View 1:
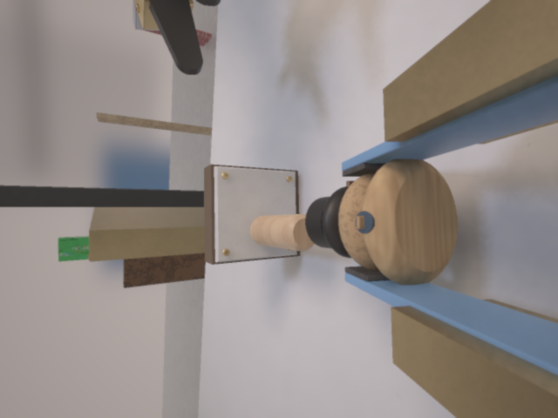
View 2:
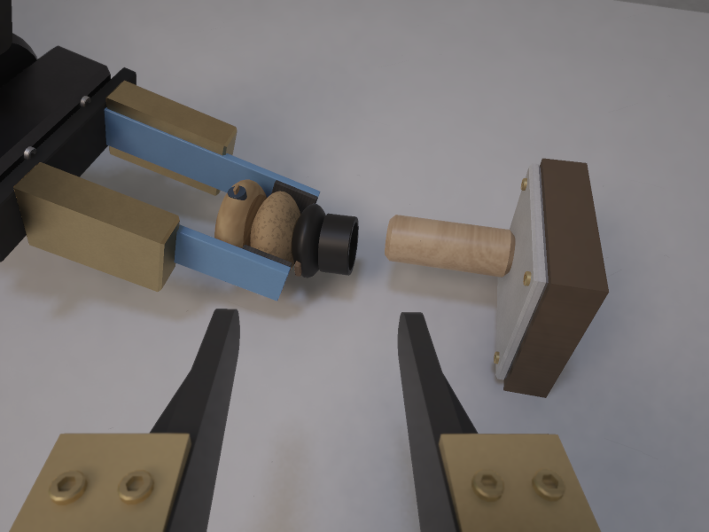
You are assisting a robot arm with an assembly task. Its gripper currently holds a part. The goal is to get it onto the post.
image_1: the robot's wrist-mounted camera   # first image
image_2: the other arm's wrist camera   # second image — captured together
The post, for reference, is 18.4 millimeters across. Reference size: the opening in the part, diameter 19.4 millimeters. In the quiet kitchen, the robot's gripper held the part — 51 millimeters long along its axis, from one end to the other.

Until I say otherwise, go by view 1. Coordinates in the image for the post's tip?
(305, 232)
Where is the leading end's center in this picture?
(325, 222)
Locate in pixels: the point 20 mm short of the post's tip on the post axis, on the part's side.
(331, 234)
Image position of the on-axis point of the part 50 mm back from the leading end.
(425, 220)
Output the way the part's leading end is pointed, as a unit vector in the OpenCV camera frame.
[-0.51, 0.06, 0.86]
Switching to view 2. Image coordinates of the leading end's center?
(353, 246)
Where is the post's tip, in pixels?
(387, 237)
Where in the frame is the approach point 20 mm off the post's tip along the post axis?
(338, 230)
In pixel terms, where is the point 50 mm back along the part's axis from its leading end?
(233, 231)
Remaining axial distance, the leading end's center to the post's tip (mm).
12.8 mm
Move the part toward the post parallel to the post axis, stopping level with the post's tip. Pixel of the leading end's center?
(385, 250)
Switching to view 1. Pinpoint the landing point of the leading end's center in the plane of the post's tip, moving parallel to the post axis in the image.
(309, 222)
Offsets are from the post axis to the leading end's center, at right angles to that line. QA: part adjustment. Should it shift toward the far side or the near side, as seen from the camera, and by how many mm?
Near side, 2.3 mm
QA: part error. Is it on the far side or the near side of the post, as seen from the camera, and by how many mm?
Far side, 2.3 mm
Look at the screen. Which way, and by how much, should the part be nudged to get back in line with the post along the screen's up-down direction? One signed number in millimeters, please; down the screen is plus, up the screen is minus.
+5.2 mm
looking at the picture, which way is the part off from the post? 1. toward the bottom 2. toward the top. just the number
2
